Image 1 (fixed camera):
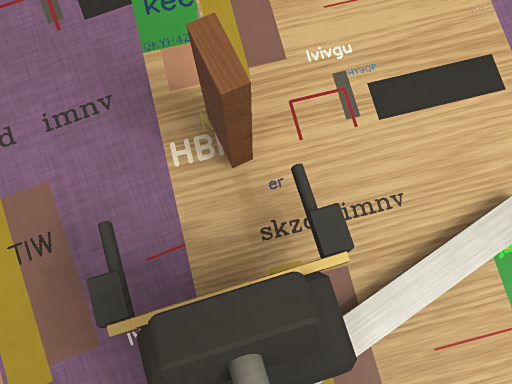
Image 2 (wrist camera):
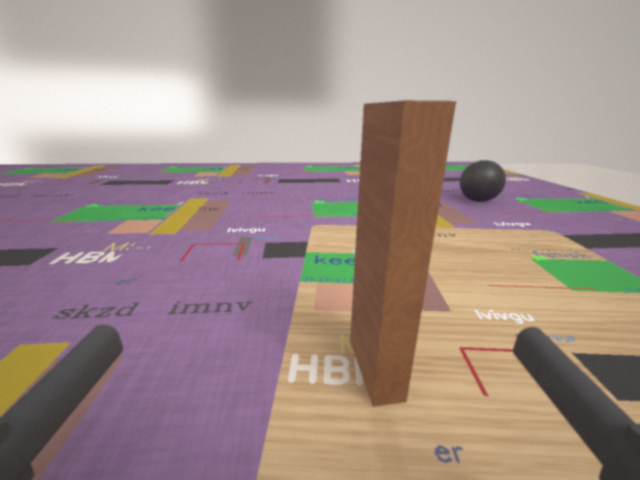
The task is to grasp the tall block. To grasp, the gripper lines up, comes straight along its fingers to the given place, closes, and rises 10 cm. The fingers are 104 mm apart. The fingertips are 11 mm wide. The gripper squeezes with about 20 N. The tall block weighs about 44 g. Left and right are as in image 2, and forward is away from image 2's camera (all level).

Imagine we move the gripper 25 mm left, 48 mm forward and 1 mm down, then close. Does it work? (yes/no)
no

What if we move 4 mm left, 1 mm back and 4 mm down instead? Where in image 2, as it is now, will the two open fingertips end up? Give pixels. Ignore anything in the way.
[107, 352] and [497, 354]

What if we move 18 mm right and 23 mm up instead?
[175, 263] and [614, 265]

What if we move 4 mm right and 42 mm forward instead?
[195, 265] and [460, 267]

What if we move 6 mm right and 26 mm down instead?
[164, 409] and [512, 411]
